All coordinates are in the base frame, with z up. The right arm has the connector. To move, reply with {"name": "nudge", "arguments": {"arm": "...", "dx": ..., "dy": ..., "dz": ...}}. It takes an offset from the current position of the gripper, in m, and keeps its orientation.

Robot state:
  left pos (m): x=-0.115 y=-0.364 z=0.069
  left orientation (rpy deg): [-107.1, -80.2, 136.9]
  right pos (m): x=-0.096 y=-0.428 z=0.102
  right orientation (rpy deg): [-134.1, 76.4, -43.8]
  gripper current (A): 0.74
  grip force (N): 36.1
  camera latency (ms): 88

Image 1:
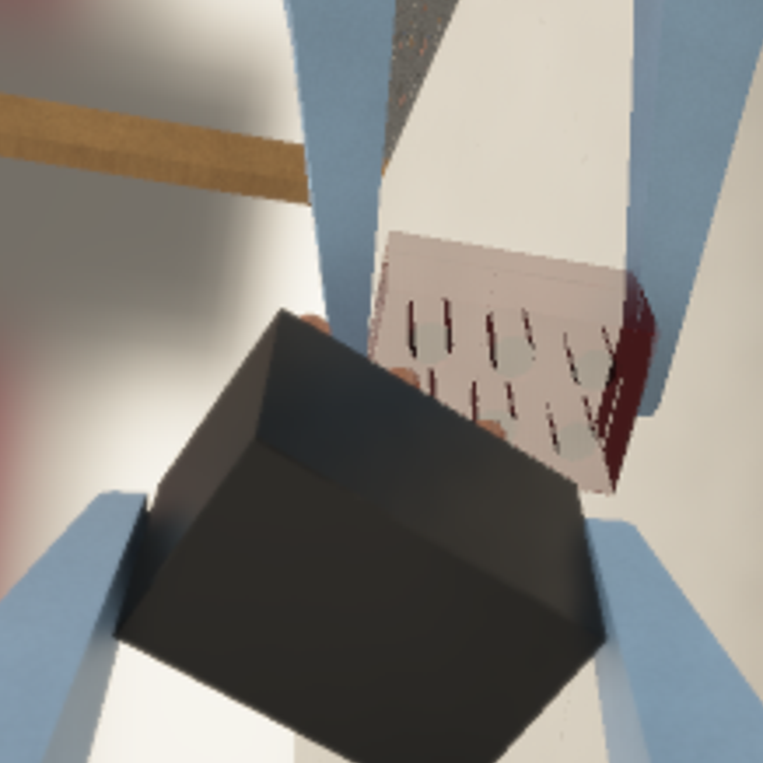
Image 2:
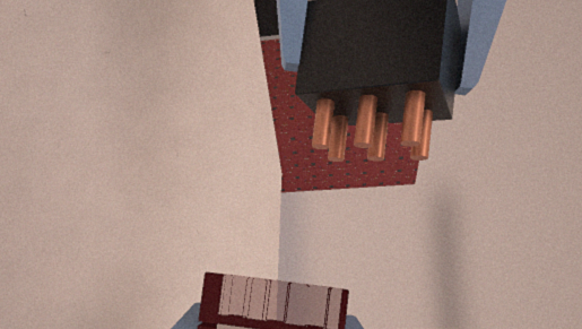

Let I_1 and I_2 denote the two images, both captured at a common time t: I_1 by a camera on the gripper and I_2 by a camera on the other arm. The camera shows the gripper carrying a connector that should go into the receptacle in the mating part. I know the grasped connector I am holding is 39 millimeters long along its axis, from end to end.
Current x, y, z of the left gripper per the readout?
x=-0.115 y=-0.364 z=0.069
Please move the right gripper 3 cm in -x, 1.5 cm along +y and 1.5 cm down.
{"name": "nudge", "arguments": {"arm": "right", "dx": -0.030, "dy": 0.015, "dz": -0.015}}
